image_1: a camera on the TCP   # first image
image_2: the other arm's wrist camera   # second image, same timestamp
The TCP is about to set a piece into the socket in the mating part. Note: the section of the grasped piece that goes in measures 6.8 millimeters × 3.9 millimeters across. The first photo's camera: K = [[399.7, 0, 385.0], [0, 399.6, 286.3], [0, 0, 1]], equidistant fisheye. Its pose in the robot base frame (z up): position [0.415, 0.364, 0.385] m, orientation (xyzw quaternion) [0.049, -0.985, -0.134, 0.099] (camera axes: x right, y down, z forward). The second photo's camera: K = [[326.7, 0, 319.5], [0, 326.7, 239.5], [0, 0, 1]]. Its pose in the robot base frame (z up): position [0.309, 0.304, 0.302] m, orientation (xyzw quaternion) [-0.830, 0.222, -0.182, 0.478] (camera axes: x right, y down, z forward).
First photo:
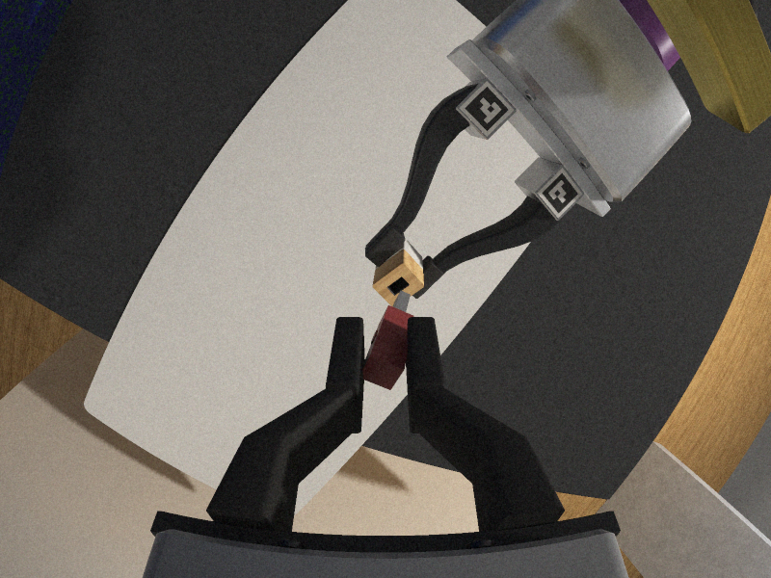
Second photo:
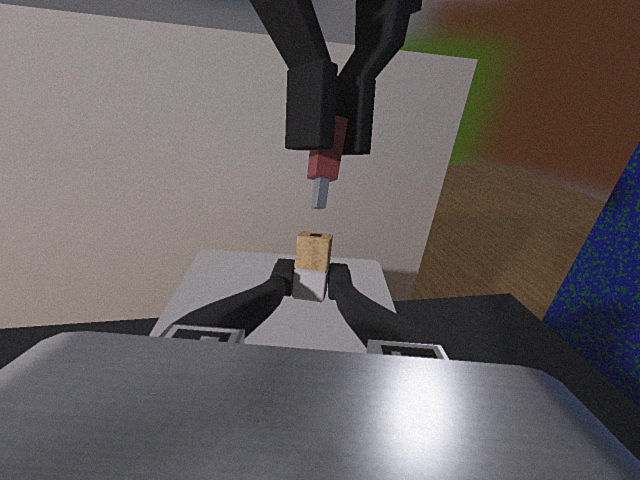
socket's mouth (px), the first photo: (398, 286)
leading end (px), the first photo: (402, 298)
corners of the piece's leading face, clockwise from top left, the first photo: (400, 289), (410, 294), (403, 306), (393, 302)
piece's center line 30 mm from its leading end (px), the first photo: (385, 358)
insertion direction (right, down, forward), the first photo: [0.05, -0.51, 0.86]
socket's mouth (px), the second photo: (316, 235)
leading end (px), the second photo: (317, 208)
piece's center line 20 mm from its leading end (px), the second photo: (324, 159)
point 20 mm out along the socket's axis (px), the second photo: (320, 186)
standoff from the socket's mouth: 11 mm
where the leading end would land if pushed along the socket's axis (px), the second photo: (315, 235)
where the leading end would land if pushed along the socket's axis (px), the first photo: (402, 283)
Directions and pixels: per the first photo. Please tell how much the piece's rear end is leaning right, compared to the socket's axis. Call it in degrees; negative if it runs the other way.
-9
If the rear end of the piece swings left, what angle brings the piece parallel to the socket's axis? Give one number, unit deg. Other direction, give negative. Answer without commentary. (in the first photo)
-9
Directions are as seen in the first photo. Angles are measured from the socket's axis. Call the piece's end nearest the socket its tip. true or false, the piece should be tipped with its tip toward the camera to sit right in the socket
false
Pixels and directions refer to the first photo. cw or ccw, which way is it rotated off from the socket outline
ccw
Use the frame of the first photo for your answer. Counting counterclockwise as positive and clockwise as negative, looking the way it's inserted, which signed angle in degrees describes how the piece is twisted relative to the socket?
28°
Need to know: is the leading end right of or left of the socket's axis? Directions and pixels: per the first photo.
right
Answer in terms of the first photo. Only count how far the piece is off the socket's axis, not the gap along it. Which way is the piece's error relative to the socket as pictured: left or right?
Right
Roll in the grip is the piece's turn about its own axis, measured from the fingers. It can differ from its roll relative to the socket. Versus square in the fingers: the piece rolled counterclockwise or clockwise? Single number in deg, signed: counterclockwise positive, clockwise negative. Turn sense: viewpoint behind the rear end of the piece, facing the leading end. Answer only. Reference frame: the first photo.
-20
